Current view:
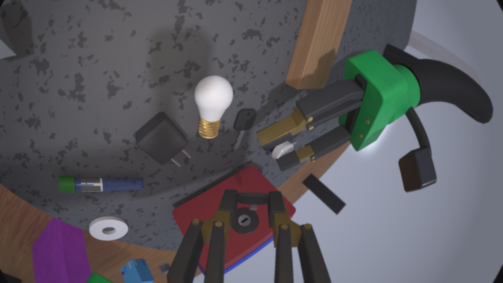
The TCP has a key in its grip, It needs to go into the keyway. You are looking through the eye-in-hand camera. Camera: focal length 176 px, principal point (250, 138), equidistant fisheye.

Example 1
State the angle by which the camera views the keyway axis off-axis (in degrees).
18
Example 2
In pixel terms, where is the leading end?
(253, 209)
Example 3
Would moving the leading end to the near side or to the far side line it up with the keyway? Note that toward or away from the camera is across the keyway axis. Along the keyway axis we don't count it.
near side
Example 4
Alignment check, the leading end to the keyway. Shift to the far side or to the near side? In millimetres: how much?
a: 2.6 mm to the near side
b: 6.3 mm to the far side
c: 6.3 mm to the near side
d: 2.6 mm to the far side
c
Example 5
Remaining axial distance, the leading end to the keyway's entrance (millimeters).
Unclear at this size: roughly 1 to 22 mm. A closer look would settle it.
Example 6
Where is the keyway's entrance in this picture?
(244, 220)
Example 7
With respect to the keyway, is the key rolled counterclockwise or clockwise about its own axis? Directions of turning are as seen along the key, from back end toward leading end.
clockwise
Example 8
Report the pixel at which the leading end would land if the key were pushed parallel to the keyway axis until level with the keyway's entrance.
(253, 215)
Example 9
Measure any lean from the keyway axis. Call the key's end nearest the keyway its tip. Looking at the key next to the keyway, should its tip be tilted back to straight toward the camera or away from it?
Its tip should be tilted back toward the camera.
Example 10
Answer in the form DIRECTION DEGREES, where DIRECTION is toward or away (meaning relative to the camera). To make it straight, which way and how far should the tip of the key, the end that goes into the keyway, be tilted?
toward 9
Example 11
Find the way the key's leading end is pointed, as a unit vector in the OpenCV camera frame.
[0.03, 0.58, 0.81]
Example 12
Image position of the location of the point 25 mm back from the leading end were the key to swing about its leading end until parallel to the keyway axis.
(253, 199)
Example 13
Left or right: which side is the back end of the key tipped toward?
Left
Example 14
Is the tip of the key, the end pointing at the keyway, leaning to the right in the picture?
Yes
